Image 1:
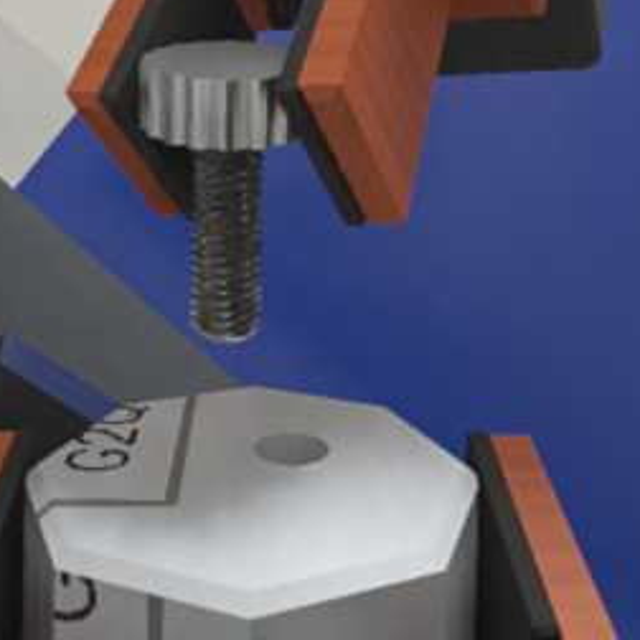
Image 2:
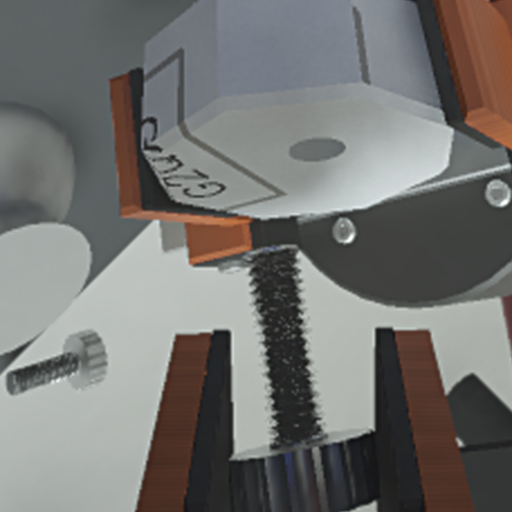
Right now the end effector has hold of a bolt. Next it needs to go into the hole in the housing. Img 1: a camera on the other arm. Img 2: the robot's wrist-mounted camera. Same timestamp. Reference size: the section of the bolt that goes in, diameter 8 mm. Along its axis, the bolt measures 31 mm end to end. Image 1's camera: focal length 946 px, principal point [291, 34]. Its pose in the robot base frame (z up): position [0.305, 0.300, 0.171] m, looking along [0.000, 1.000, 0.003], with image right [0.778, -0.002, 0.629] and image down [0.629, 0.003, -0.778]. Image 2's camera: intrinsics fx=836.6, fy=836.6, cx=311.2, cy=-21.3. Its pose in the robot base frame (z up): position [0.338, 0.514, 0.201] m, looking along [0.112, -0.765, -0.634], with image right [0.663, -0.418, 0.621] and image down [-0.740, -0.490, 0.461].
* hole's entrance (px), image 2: [316, 150]
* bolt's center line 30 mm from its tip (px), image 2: [307, 496]
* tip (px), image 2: [270, 249]
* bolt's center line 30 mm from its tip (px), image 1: [229, 70]
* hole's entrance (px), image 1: [292, 448]
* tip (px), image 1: [225, 325]
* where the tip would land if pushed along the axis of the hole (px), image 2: [265, 160]
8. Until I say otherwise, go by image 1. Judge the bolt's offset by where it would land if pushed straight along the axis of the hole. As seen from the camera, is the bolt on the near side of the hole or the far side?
far
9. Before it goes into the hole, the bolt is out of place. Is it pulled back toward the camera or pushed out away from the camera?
Pushed out
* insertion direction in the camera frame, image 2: [-0.08, -0.82, 0.57]
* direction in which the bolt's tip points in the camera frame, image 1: [-0.03, 0.98, 0.20]
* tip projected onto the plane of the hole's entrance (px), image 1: [223, 442]
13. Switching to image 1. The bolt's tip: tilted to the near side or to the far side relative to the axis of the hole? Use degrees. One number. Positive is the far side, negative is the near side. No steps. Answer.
11
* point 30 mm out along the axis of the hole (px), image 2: [337, 371]
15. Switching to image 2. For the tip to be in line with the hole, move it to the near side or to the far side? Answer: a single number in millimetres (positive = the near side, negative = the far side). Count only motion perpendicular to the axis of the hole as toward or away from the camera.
2
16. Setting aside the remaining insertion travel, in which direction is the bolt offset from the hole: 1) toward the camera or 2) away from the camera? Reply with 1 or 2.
2
